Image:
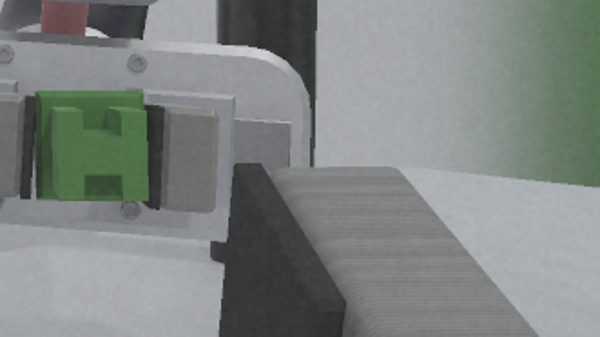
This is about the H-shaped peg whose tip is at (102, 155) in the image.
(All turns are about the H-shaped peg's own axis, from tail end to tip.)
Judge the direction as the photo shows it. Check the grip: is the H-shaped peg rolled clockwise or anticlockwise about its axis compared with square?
Anticlockwise
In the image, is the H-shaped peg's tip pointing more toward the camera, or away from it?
Toward
